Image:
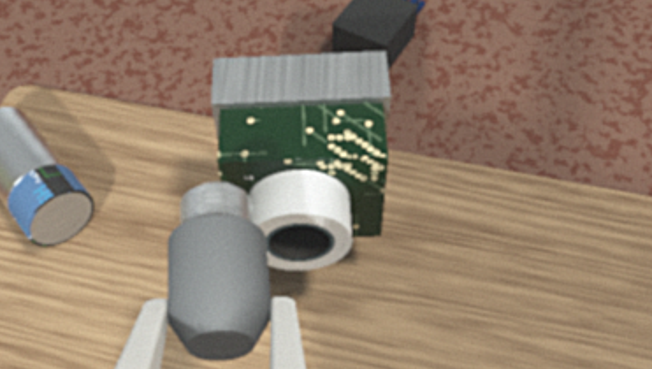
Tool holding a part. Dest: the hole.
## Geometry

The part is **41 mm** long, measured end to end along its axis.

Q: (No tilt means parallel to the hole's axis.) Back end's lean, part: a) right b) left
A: a
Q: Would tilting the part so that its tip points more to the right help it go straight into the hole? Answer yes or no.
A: yes
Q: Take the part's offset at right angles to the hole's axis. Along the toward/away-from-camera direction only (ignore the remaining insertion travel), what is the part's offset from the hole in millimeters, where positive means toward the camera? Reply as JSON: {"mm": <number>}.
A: {"mm": 37}
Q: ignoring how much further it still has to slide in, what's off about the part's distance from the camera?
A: it's too close
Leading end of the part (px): (215, 196)
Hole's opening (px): (299, 243)
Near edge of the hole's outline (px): (300, 225)
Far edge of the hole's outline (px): (298, 259)
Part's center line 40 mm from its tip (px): (220, 340)
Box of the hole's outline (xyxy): [268, 225, 330, 259]
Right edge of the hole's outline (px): (330, 243)
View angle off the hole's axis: 57°
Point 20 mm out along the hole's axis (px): (301, 303)
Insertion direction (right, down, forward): [-0.01, -0.82, 0.57]
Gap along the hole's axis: 10 mm
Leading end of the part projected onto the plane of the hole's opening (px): (217, 164)
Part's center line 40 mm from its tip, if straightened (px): (209, 341)
